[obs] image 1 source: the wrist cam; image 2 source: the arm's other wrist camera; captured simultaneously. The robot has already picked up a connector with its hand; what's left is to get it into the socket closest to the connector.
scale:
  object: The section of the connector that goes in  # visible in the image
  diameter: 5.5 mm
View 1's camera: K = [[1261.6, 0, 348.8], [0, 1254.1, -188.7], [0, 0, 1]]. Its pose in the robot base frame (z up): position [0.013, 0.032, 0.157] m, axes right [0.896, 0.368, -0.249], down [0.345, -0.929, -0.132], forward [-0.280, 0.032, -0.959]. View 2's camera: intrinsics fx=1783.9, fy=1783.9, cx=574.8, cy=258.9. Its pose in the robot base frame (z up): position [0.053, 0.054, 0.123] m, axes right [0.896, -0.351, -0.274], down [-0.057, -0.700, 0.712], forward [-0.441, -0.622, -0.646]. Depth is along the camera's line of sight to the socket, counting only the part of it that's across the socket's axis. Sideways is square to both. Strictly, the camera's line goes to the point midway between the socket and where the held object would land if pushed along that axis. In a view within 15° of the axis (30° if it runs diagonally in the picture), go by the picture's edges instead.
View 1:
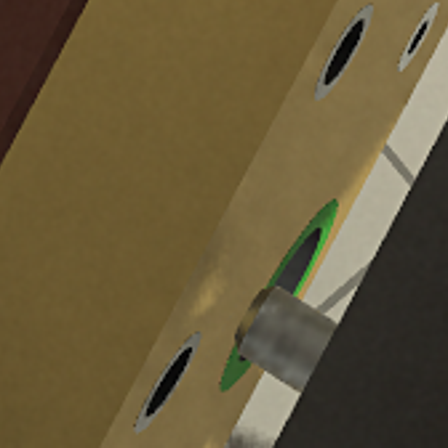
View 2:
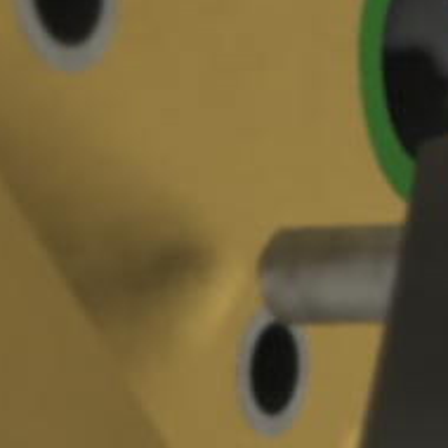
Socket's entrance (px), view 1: (168, 381)
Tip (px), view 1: (248, 313)
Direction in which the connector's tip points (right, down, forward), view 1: [-0.86, -0.46, 0.21]
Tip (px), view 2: (272, 277)
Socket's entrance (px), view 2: (274, 368)
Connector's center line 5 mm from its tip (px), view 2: (353, 274)
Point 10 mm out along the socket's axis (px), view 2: (425, 376)
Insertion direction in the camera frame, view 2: [-0.93, -0.02, 0.37]
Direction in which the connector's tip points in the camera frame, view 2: [-0.95, 0.03, 0.32]
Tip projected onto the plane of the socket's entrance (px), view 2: (229, 275)
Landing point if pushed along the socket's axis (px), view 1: (217, 292)
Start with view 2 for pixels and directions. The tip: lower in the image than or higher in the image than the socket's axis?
Higher
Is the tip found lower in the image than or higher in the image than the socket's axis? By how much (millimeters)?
Higher, 5.3 mm
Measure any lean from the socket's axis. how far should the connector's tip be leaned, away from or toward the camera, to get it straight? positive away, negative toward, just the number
+2.8°
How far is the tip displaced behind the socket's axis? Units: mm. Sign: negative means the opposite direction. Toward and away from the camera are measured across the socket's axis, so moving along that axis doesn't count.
-5.3
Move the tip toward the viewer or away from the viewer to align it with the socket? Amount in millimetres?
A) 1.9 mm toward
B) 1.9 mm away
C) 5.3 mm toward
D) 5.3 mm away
D
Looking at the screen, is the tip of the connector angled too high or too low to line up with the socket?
Too low
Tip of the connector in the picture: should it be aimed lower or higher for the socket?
higher
